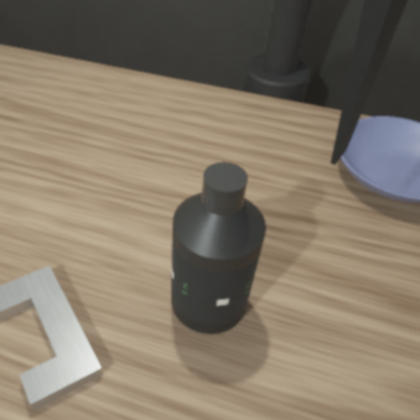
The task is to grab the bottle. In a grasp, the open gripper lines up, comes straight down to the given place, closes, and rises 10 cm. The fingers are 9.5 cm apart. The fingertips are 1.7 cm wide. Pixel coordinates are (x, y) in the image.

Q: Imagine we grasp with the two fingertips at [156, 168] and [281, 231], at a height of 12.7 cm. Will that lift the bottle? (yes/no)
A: yes
